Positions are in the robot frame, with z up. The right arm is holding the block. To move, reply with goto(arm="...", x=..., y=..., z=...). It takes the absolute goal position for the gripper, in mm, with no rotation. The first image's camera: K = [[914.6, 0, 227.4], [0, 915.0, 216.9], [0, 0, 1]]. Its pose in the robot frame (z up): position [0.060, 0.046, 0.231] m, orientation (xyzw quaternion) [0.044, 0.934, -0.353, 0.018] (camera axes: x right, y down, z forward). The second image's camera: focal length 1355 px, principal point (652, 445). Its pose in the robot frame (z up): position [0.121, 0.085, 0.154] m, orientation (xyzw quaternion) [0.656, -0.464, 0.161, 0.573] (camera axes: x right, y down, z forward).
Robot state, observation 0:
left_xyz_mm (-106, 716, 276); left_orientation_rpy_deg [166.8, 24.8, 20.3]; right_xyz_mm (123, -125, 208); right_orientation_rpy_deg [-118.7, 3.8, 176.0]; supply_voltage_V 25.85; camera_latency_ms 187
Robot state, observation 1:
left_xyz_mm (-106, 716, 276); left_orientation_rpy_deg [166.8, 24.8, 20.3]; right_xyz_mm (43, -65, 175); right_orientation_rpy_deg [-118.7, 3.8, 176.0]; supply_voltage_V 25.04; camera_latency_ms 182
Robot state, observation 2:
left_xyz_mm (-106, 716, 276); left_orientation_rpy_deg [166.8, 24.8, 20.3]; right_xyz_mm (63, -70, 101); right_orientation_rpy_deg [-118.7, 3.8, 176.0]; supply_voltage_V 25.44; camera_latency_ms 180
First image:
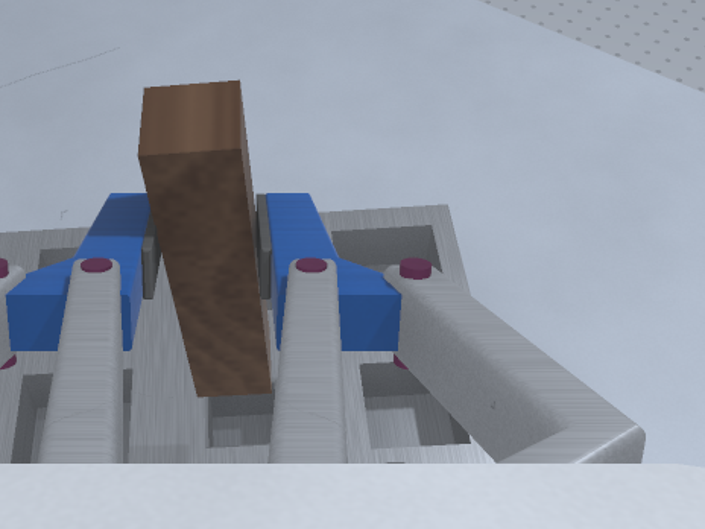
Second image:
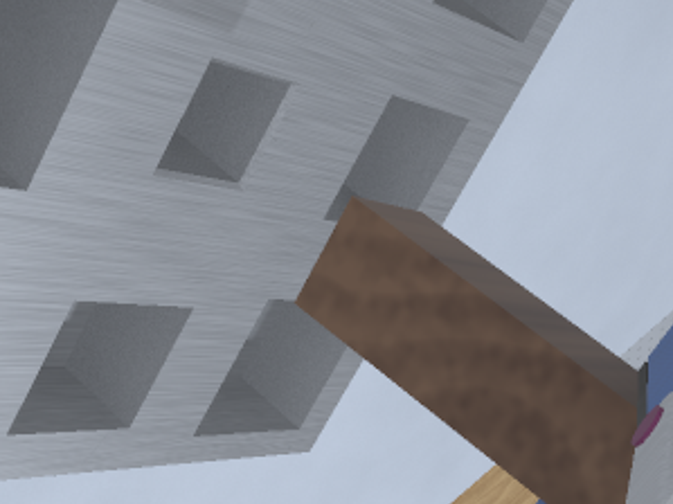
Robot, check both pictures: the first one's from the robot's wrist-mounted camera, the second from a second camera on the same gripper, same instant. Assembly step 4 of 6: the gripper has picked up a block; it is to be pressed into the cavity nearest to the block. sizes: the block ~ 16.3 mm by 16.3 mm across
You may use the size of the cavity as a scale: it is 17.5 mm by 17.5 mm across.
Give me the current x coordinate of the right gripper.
63 mm

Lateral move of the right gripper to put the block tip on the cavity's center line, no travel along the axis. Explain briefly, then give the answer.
Now at (63, -70, 101)
Move by (0, -7, 0)
x: 63 + 0 = 63
y: -70 - 7 = -77
z: 101 + 0 = 101
Answer: goto(arm="right", x=63, y=-77, z=101)
